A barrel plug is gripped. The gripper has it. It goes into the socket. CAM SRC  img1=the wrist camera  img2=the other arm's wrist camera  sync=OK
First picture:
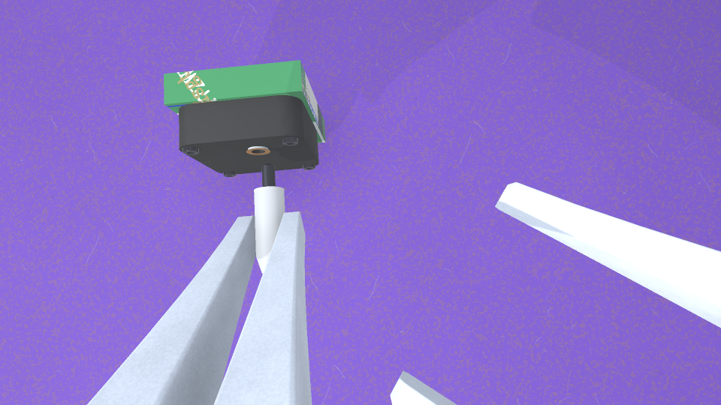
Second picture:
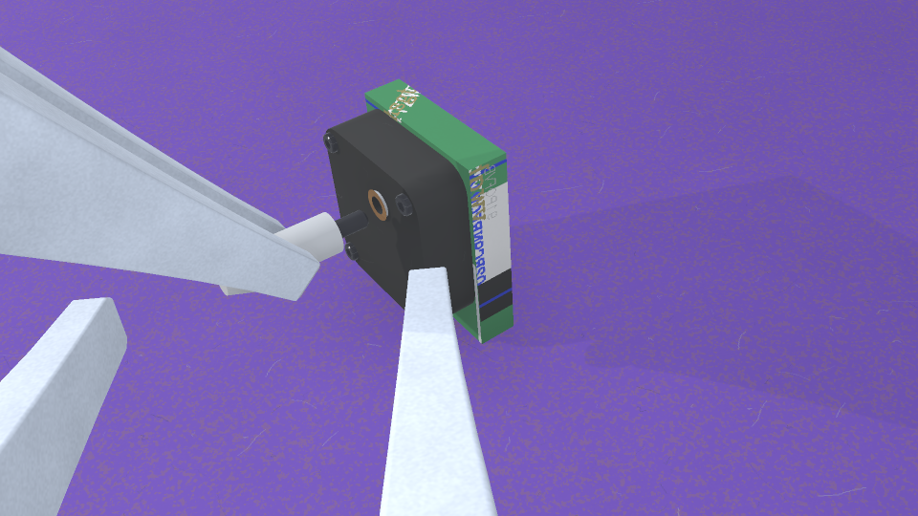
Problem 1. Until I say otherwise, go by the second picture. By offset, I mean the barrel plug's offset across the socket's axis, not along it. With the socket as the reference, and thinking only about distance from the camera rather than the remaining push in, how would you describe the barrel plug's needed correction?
Further from the camera
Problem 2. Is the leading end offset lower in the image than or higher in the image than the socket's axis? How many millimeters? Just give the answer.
1.7 mm lower
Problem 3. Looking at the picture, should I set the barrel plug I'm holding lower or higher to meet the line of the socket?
higher
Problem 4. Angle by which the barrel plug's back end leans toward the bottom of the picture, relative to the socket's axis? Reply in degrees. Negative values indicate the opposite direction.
-1
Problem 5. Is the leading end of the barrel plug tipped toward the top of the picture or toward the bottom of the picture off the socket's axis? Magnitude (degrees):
1° down
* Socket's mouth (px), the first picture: (258, 151)
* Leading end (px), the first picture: (268, 164)
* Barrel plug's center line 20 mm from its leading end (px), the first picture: (269, 210)
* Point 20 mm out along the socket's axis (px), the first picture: (260, 196)
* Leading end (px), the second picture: (365, 217)
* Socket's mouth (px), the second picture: (377, 205)
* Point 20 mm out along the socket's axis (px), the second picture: (319, 232)
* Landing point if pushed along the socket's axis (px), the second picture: (384, 208)
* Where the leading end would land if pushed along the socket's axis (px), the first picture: (267, 149)
